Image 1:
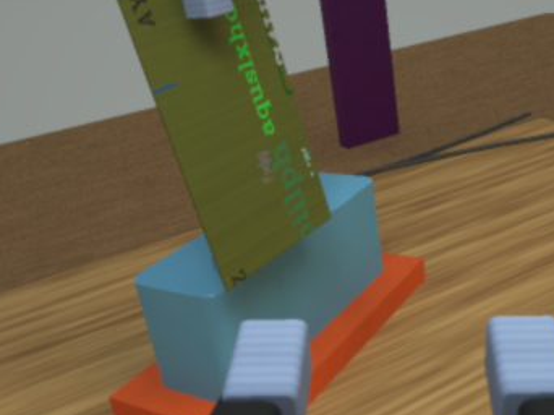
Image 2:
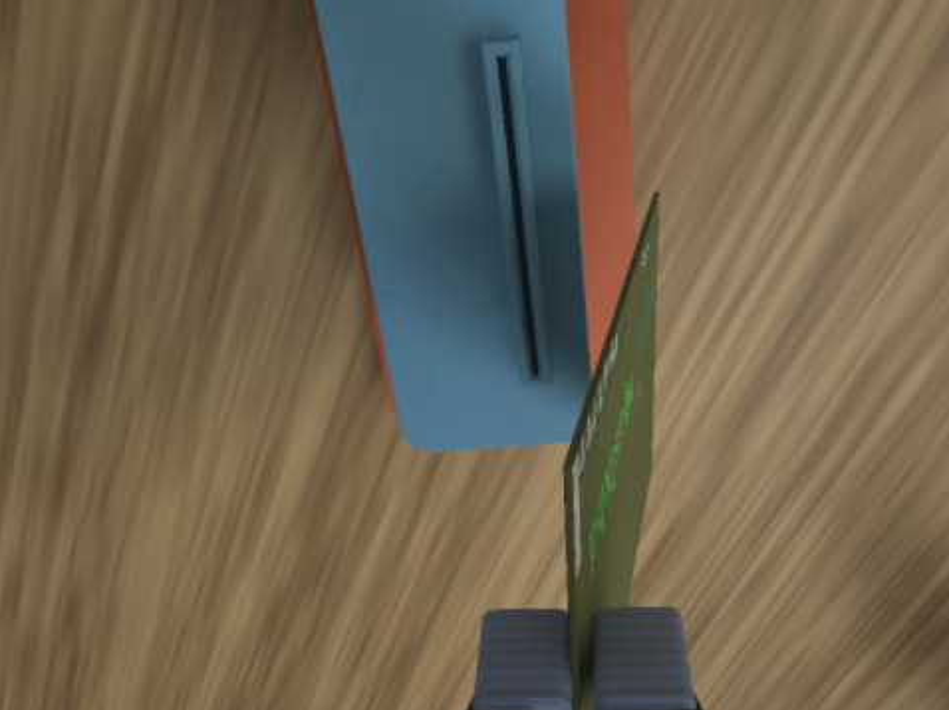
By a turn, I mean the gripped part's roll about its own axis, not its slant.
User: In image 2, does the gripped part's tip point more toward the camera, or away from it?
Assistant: away

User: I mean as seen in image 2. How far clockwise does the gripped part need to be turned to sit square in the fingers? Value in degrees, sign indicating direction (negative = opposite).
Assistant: 0
